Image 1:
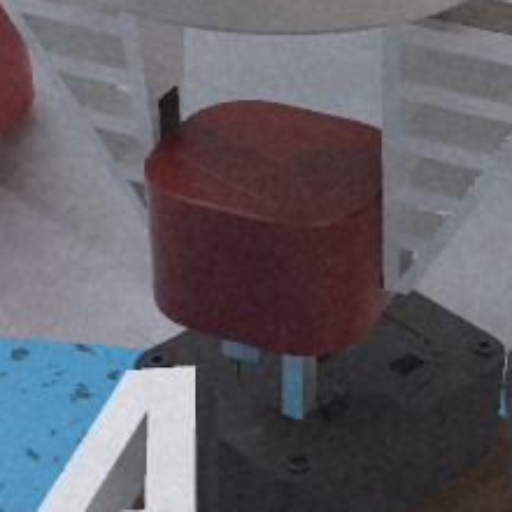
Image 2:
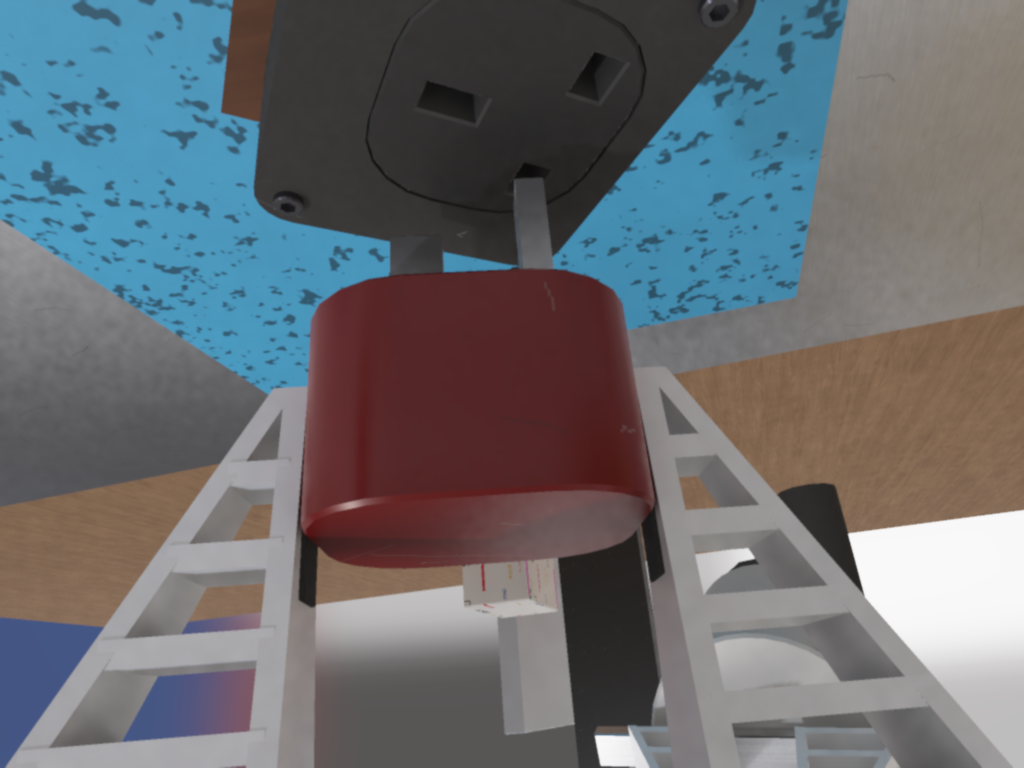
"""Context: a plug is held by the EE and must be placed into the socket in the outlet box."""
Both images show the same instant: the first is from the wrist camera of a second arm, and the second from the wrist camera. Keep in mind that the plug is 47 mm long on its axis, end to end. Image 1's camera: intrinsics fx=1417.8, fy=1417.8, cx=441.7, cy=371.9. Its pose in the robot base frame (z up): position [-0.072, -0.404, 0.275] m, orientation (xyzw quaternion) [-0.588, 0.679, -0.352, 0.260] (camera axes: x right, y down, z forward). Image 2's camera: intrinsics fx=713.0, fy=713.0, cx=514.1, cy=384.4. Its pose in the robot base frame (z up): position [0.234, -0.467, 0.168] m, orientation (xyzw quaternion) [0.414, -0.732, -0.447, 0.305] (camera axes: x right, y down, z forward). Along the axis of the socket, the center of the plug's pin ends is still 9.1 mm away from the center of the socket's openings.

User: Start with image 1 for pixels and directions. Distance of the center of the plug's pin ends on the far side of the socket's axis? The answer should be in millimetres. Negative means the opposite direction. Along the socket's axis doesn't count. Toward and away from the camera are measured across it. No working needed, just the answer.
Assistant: -12
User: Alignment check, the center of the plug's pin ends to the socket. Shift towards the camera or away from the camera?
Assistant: away
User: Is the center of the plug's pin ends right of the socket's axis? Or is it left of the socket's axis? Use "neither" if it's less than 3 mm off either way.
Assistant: left
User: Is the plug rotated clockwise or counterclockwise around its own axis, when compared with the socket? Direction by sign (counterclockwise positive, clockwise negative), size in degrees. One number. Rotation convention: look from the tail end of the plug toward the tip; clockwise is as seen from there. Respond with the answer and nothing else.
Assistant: +23
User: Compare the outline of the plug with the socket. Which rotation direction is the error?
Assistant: Counterclockwise
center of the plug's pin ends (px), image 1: (279, 364)
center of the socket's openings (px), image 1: (338, 364)
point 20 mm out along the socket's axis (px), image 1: (340, 286)
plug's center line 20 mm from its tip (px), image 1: (278, 282)
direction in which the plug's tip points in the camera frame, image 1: [-0.06, 0.79, 0.62]
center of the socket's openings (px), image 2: (501, 118)
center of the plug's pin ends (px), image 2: (464, 239)
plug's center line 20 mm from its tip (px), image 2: (471, 351)
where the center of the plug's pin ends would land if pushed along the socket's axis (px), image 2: (461, 193)
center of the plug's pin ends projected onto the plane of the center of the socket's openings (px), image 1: (279, 399)
